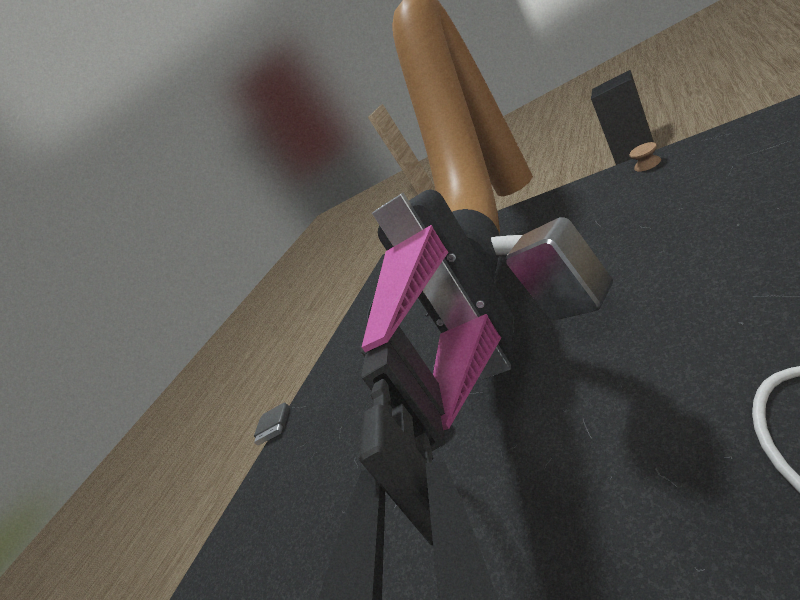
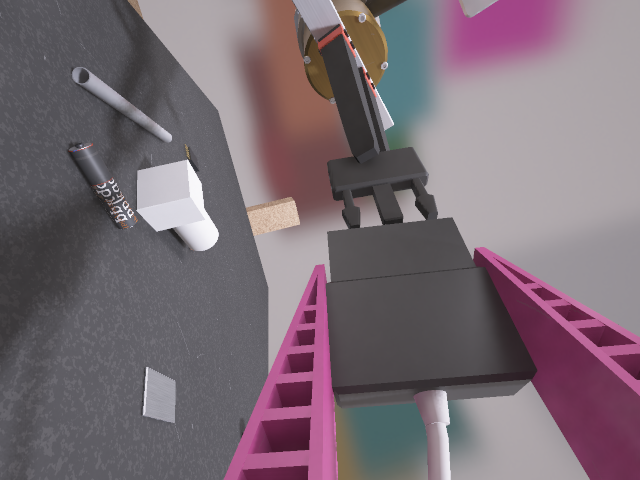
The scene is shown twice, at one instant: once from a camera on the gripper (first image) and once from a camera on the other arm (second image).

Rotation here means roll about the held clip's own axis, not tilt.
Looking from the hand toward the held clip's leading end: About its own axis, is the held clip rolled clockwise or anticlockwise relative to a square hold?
anticlockwise
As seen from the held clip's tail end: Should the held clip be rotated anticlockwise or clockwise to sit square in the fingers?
clockwise
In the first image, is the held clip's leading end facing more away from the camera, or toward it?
away
